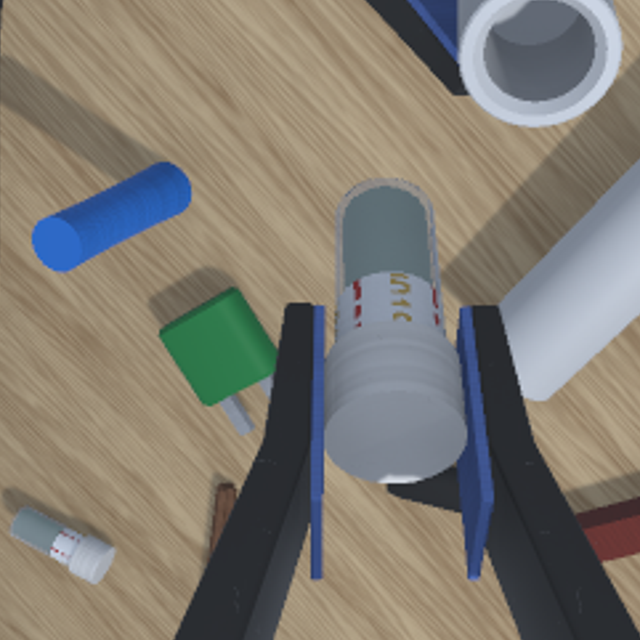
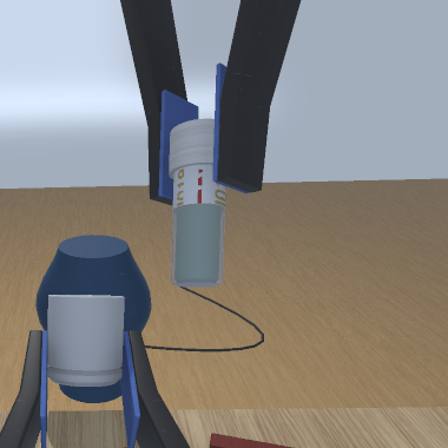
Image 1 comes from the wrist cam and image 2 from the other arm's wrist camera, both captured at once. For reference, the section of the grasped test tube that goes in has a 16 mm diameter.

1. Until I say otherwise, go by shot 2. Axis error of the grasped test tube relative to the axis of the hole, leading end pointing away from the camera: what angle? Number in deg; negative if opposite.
-6
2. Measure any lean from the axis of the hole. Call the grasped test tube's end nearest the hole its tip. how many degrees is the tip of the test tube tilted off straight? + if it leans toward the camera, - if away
+6°
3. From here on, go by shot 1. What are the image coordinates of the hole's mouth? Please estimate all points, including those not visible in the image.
(539, 56)
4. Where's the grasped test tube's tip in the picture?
(384, 213)
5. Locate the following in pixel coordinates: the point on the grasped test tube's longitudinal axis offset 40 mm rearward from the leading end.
(393, 395)
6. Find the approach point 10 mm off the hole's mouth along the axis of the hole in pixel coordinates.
(543, 89)
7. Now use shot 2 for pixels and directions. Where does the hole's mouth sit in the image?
(86, 295)
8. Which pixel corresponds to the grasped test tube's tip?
(196, 284)
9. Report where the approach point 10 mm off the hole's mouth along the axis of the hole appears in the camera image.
(87, 263)
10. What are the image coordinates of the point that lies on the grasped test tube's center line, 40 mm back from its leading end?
(200, 157)
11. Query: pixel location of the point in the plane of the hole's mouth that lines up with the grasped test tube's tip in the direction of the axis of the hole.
(195, 297)
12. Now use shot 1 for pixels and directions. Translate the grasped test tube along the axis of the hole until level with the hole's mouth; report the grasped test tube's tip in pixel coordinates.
(385, 199)
